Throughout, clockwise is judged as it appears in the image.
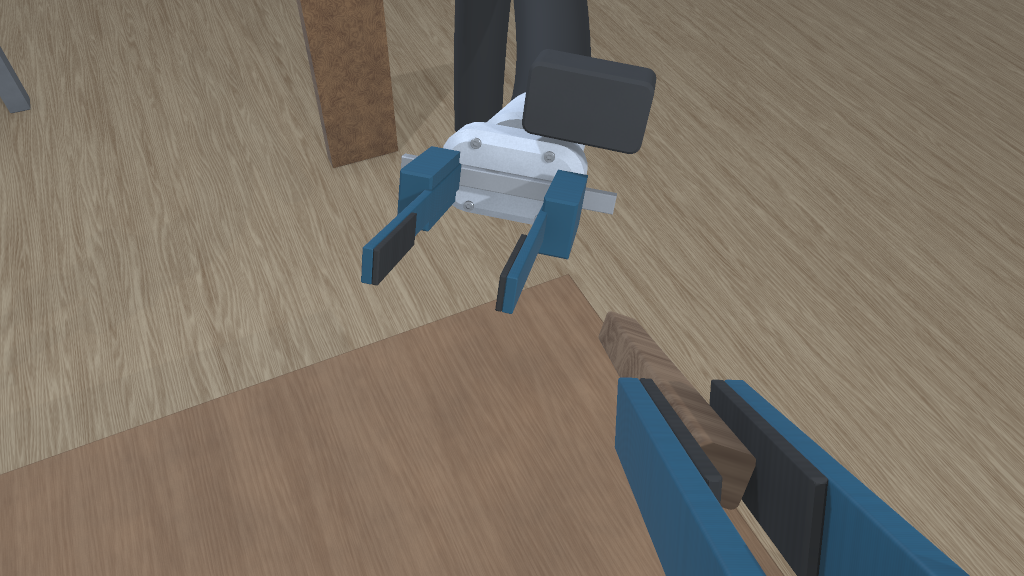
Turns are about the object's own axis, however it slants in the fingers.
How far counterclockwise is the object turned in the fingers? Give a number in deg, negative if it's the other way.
-17.4
